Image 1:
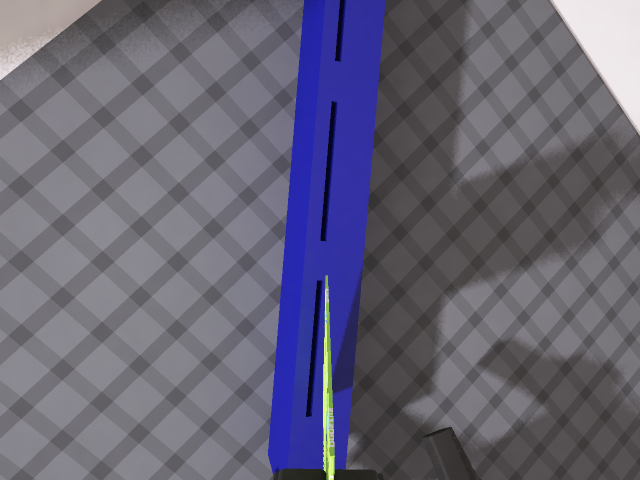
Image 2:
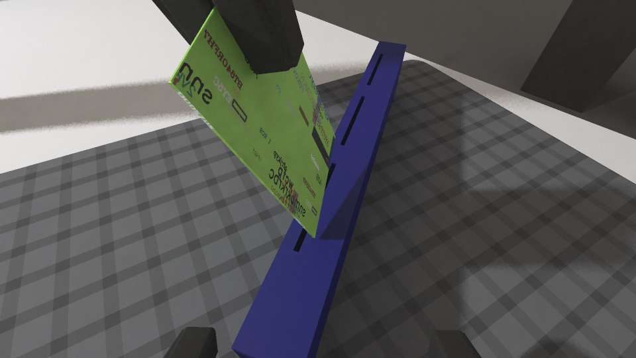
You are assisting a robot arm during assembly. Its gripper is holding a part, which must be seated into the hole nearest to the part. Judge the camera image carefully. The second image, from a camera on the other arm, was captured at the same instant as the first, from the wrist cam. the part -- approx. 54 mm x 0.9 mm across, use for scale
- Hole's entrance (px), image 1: (314, 348)
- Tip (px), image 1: (325, 340)
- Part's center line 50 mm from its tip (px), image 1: (326, 434)
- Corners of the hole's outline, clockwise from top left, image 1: (317, 280), (323, 280), (311, 416), (305, 416)
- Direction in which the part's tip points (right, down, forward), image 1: [0.00, -0.30, 0.95]
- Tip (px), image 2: (325, 182)
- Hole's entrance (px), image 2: (317, 201)
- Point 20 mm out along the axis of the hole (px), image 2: (318, 172)
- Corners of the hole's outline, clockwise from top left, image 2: (332, 162), (336, 163), (298, 252), (293, 250)
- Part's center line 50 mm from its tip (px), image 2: (284, 108)
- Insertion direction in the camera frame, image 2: [-0.01, 0.67, 0.74]
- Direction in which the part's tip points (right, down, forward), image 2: [0.29, 0.50, 0.82]
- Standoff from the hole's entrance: 8 mm
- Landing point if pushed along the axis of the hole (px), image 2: (324, 193)
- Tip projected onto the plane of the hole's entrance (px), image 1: (319, 335)

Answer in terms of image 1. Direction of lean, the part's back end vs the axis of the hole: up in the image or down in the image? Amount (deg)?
Down, 15°

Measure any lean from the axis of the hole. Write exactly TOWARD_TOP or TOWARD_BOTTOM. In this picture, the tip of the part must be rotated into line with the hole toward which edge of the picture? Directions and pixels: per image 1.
TOWARD_BOTTOM

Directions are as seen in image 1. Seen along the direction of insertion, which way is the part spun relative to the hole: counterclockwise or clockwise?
It's spun counterclockwise.

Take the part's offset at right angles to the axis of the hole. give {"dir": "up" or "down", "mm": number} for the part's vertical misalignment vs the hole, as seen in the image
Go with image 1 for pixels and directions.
{"dir": "up", "mm": 5}

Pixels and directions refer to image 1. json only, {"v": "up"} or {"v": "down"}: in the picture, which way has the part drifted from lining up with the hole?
{"v": "up"}

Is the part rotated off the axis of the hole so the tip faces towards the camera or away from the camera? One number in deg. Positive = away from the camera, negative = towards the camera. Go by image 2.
12

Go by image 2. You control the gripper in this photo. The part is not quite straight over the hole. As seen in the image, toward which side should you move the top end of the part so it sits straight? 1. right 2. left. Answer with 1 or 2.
1

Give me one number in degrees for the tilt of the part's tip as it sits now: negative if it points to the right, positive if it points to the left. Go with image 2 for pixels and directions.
-17°
